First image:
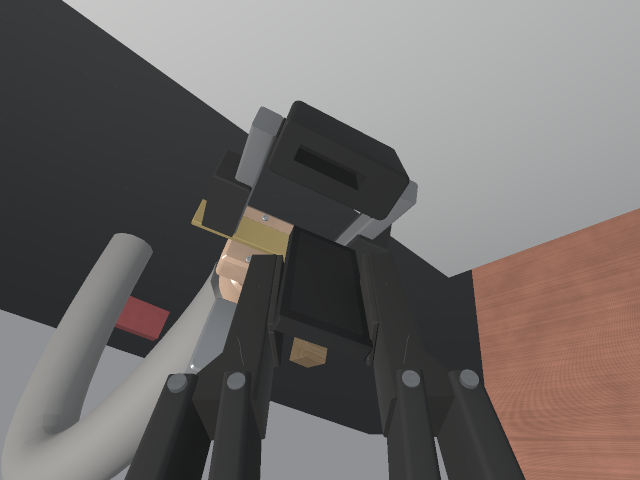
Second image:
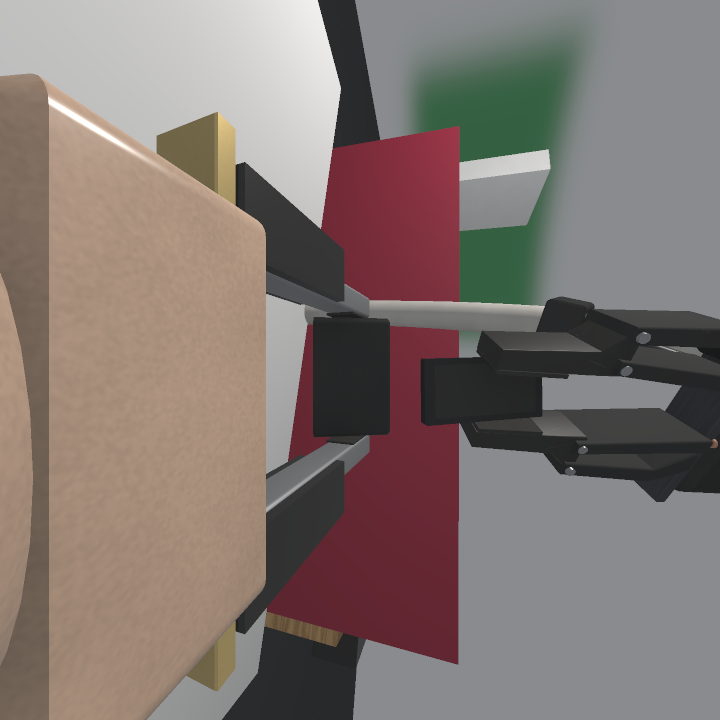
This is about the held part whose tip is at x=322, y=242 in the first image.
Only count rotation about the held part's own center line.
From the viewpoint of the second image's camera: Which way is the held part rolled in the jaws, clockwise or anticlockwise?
Anticlockwise
